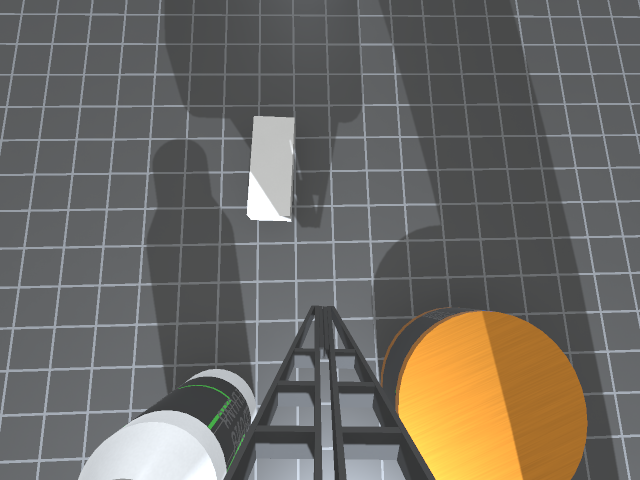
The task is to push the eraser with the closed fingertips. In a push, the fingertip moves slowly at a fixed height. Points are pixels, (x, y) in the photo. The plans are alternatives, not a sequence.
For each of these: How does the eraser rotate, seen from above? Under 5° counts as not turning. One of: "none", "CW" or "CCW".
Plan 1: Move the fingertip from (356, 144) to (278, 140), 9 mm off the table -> CCW
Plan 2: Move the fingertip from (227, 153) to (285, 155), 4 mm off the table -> CW
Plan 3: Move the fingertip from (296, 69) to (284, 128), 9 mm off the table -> none
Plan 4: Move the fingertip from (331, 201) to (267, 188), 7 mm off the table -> CW
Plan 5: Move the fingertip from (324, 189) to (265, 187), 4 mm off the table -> CW
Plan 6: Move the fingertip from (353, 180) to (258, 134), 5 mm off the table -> CCW
